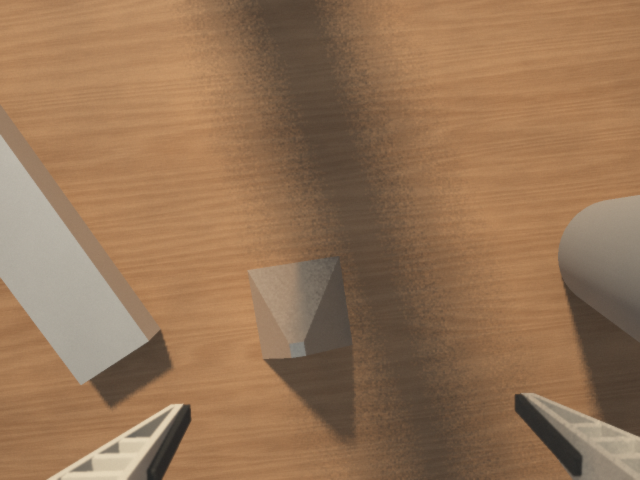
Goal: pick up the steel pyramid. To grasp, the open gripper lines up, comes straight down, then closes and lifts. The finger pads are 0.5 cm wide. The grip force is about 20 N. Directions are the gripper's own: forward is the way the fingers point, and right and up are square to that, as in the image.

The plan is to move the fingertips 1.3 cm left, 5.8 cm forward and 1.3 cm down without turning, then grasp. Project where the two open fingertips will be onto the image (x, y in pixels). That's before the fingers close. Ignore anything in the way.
(194, 378) and (419, 371)

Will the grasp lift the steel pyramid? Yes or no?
No

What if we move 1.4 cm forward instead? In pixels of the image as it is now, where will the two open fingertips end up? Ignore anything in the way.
(202, 390) and (494, 380)

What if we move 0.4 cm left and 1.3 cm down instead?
(179, 459) and (498, 449)

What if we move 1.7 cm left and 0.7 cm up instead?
(124, 388) and (450, 378)

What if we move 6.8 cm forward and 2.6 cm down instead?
(233, 397) and (446, 391)
